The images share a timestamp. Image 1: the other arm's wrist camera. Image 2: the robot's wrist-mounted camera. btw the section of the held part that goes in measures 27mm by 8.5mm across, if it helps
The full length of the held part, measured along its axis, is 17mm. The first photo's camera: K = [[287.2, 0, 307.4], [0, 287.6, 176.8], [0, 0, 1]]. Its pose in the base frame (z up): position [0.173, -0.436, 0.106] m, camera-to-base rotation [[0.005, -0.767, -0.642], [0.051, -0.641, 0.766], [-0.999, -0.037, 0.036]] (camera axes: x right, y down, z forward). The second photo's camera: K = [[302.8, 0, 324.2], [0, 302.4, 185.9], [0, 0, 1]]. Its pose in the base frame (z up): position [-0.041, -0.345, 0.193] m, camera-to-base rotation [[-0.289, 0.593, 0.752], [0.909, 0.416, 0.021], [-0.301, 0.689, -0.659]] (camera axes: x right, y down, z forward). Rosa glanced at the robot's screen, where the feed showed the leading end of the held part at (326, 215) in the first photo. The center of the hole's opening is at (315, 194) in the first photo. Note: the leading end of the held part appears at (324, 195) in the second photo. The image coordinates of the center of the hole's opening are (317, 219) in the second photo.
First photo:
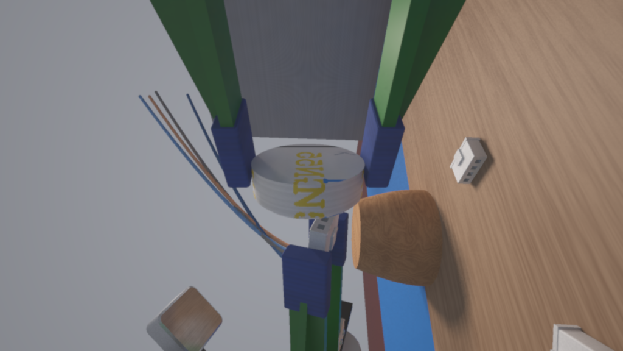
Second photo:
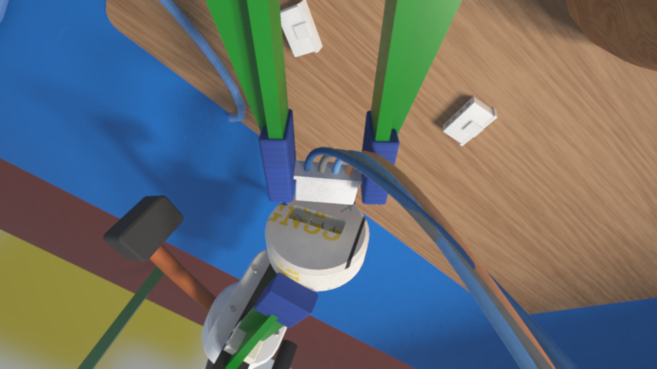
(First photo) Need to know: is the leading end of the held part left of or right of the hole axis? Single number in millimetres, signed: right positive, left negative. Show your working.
Leading end at (326, 215), hole at (315, 194)
Gap along the axis ≈ 12.7 mm
Pushed straight in, it lands at (327, 192)
Its miss has a component of 11.1 px right
Scale that way ≈ 2.14 px/mm
Offset = 11.1 / 2.14 = 5.2 mm
Final answer: 5.2
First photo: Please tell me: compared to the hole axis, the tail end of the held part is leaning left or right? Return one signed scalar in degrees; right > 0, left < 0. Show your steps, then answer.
Leading end at (326, 215)
10 mm back along its center line: (324, 231)
If it were straight, that would be at (325, 233)
The difference has a component of 1.5 px left
At about 1.99 px/mm, that's 1.5 / 1.99 = 0.8 mm
Its tail end leans asin(0.8 / 10) = 5° that way, so its leading end points right
Final answer: -5
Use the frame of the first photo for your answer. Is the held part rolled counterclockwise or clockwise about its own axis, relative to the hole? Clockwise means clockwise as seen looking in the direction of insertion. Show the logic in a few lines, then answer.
Across its leading end, its midline runs from (318, 213) to (334, 218)
Matched to the hole, that would run from (317, 215) to (335, 216)
So it's rolled about 19° counterclockwise
Final answer: counterclockwise
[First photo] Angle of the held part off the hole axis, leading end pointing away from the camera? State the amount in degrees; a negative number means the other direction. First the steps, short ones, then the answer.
Leading end at (326, 215)
10 mm back along its center line: (324, 231)
If it were straight, that would be at (325, 233)
The difference has a component of 1.0 px away from the camera
At about 1.16 px/mm, that's 1.0 / 1.16 = 0.9 mm
Its tail end leans asin(0.9 / 10) = 5° that way, so its leading end points towards the camera
Final answer: -5
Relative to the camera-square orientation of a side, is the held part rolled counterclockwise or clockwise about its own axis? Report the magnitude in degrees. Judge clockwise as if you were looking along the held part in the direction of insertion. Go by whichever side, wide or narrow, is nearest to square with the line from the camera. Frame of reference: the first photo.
11° counterclockwise
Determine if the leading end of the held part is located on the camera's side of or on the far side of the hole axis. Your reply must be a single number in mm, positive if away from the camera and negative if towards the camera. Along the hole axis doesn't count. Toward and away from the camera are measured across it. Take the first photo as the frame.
1.7
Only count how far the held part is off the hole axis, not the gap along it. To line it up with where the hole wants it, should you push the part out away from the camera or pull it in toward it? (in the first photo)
Pull in
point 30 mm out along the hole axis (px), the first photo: (315, 246)
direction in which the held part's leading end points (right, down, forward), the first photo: [0.07, -0.87, -0.49]
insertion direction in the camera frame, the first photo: [0.00, -0.91, -0.41]
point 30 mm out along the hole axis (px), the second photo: (318, 175)
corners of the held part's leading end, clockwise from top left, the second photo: (296, 185), (352, 190), (353, 205), (294, 200)
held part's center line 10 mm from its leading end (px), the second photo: (326, 181)
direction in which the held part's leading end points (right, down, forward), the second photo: [-0.09, 0.62, 0.78]
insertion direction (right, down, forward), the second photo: [-0.04, 0.70, 0.72]
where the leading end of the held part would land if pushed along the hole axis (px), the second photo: (323, 212)
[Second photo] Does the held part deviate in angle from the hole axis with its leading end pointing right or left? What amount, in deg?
3° left
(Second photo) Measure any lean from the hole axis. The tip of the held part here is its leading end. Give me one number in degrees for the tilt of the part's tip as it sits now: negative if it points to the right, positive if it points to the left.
+3°
